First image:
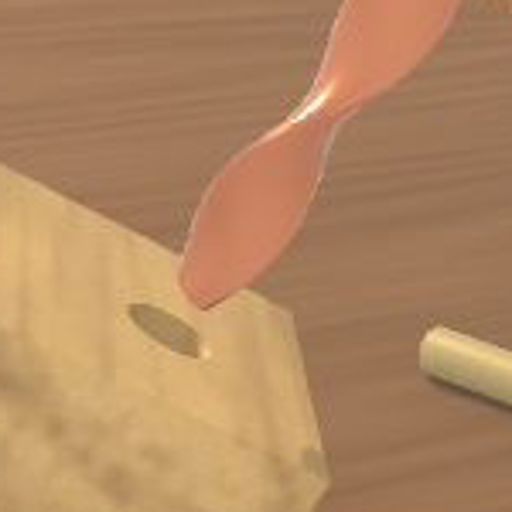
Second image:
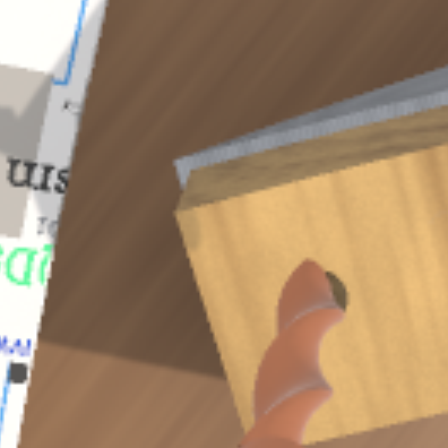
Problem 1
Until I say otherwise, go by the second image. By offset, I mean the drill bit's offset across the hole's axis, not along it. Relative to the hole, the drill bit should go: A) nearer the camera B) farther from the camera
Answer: B
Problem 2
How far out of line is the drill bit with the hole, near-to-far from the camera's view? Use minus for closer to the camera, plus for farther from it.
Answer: -5 mm
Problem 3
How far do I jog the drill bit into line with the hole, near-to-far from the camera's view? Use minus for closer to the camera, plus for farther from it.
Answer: +5 mm
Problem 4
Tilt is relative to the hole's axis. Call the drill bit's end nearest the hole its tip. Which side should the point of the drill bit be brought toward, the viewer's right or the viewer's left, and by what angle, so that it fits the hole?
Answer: The viewer's left, 5°
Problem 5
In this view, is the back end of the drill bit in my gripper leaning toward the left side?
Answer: Yes
